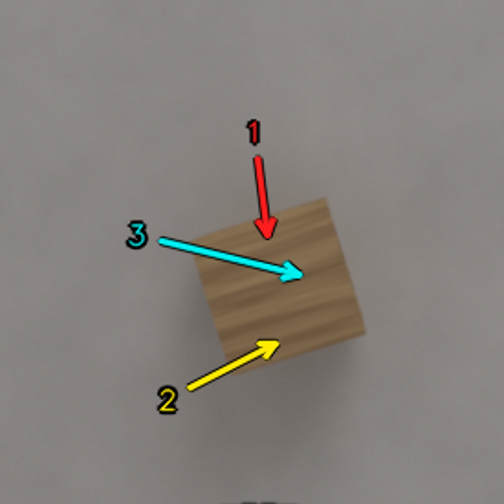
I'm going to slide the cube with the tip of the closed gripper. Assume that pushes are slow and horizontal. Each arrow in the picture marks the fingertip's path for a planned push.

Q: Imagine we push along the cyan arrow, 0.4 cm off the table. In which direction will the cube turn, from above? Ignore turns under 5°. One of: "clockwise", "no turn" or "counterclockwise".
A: clockwise
